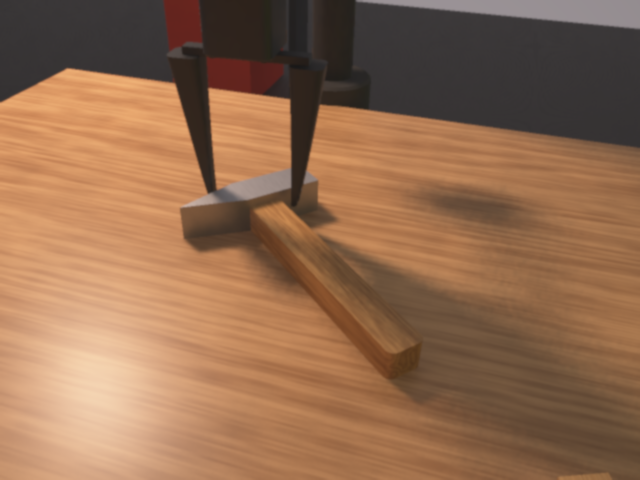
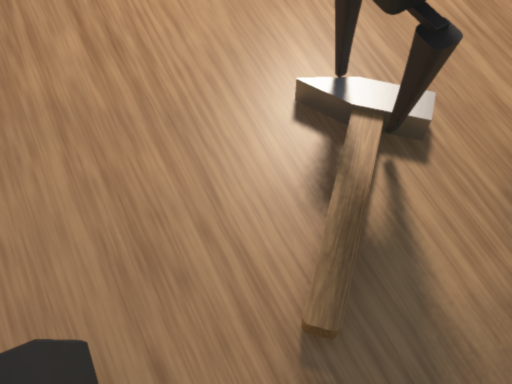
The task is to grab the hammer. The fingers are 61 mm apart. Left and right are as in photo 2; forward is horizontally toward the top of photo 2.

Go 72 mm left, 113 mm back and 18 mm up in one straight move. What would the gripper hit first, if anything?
The hammer
